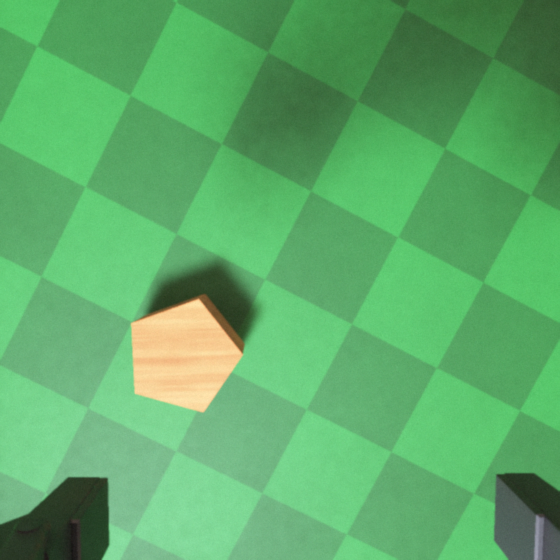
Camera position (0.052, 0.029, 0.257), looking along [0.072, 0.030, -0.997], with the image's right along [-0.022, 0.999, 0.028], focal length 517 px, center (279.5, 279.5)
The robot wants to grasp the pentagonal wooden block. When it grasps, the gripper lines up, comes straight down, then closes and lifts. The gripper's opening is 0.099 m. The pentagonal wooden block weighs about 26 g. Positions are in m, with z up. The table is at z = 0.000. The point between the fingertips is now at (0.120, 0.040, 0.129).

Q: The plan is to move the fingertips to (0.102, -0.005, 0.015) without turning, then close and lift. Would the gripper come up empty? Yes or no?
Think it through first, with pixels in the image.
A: Open fingertips: (84, 348) and (296, 347)
Their height above the table: 0.015 m
Way in: clear.
The fingers overlap it by 0.009 m from their tips.
Width at the pads: 0.049 m
Once gripped, the pads press on it head-on.
Weight: about 26 g
Center of mass: (186, 351), 0.002 m horizontally from the middle of where it's gripped
The pads can hold that.
Answer: No

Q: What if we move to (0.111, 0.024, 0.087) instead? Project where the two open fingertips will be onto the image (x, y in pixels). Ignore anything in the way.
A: (97, 420) and (393, 418)

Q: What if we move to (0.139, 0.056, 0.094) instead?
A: (191, 512) and (492, 509)
